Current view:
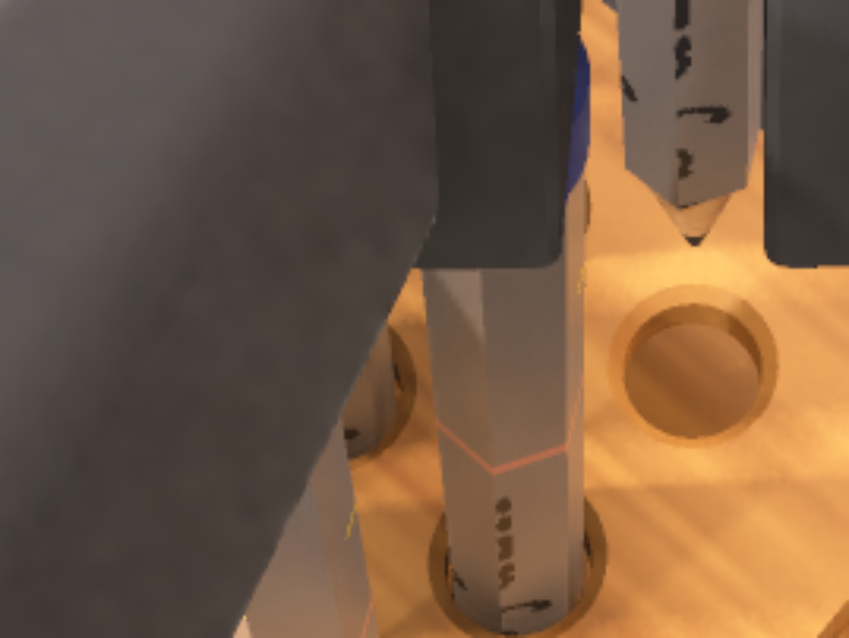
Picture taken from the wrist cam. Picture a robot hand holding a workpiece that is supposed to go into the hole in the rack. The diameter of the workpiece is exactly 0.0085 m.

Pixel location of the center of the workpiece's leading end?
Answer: [694, 240]
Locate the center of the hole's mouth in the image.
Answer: [693, 364]
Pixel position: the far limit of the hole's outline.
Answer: [698, 298]
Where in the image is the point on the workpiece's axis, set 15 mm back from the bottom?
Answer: [692, 127]
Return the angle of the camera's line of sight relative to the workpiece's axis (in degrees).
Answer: 26.1
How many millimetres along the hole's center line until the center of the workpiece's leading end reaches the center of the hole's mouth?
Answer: 12 mm
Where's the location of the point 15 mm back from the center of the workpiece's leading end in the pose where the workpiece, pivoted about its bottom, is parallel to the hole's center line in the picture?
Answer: [702, 138]
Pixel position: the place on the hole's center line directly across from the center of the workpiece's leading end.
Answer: [699, 295]
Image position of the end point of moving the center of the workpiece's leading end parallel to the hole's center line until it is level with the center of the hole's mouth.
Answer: [689, 312]
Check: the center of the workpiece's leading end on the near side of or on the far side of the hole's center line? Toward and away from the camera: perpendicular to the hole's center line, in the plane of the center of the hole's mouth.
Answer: Far side
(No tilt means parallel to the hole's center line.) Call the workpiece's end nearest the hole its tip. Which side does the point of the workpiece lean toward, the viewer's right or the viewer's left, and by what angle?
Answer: The viewer's right, 2.5°
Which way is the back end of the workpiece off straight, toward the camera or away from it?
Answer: Away from the camera, by 2.6°.
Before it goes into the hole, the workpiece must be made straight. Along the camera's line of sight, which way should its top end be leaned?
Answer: Toward the camera
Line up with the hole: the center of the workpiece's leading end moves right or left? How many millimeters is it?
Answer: 1 mm right
